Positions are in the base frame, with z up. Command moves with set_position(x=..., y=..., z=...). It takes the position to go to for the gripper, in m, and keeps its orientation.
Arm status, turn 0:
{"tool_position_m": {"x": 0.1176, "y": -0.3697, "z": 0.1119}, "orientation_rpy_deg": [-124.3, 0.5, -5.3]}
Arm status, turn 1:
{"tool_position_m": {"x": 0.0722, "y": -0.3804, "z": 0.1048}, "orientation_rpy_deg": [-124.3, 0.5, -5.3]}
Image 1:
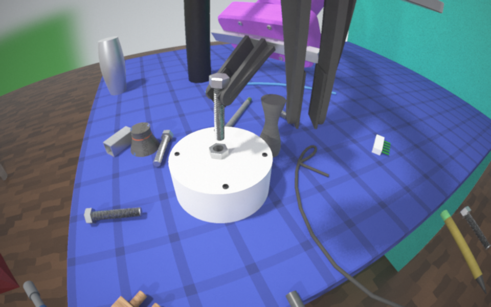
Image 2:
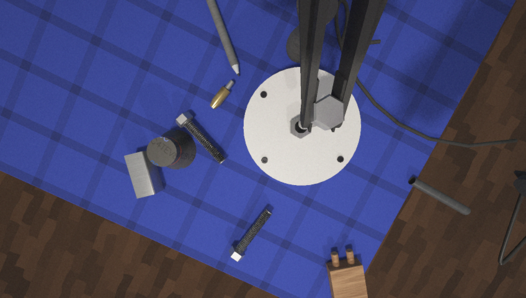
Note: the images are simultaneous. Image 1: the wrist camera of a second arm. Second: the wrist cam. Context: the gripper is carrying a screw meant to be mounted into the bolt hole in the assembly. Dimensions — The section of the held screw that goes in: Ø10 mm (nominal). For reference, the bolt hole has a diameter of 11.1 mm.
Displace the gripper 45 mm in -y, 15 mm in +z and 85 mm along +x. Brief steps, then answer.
Now at {"x": 0.0722, "y": -0.3804, "z": 0.1048}
Move by {"x": 0.0850, "y": -0.0450, "z": 0.0150}
x: 0.0722 + 0.0850 = 0.1572
y: -0.3804 - 0.0450 = -0.4254
z: 0.1048 + 0.0150 = 0.1198
=> set_position(x=0.1572, y=-0.4254, z=0.1198)
